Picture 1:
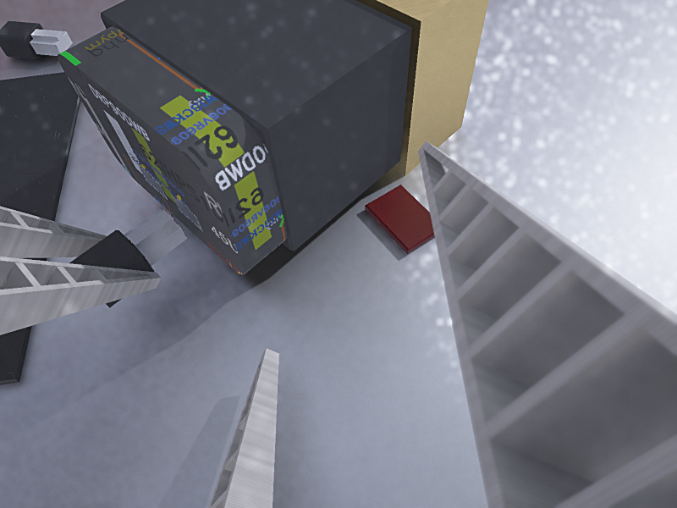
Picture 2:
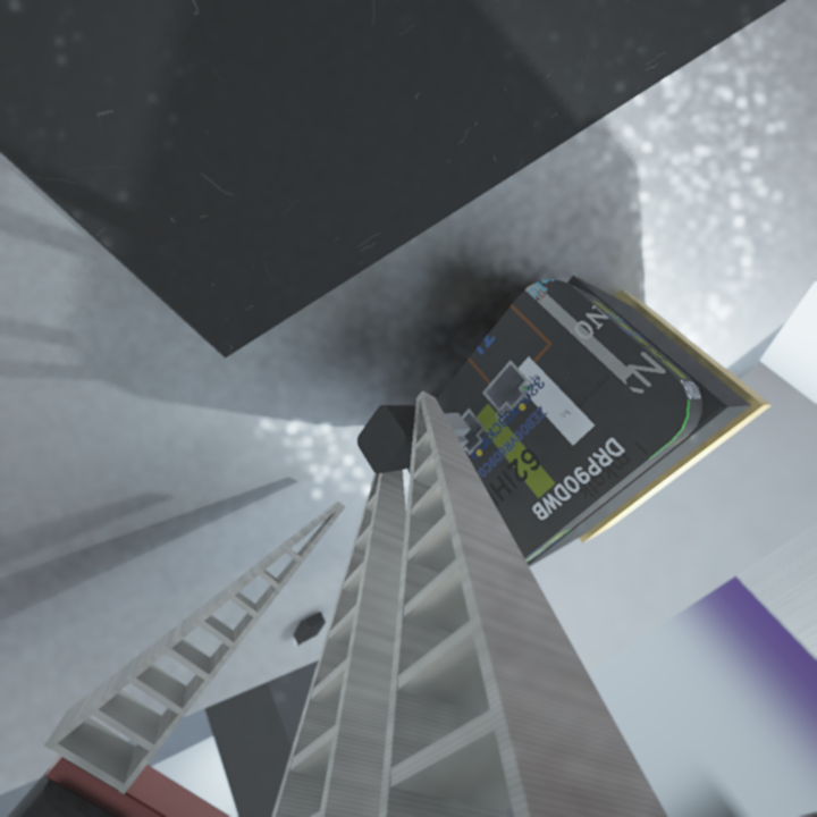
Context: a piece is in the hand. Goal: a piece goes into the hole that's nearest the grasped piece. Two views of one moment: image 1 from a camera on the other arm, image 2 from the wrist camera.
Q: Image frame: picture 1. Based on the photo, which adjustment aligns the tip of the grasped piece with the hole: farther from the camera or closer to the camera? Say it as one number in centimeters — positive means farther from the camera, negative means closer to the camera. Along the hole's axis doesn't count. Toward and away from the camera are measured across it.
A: 0.0
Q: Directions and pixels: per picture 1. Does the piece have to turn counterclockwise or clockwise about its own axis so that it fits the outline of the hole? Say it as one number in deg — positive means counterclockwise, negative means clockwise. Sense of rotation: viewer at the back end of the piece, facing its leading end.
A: 0.0
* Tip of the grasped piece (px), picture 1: (174, 223)
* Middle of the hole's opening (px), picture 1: (187, 213)
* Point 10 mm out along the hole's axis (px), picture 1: (163, 231)
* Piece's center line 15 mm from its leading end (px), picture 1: (136, 251)
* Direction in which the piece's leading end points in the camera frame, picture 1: [0.69, -0.62, 0.37]
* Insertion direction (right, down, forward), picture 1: [0.69, -0.62, 0.37]
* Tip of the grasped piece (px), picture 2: (454, 433)
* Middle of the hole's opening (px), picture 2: (464, 432)
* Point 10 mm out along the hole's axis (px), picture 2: (445, 434)
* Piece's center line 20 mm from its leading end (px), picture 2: (411, 436)
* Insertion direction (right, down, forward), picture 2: [0.67, -0.01, 0.75]
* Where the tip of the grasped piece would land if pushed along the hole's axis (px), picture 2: (464, 432)
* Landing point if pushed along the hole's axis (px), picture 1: (187, 213)
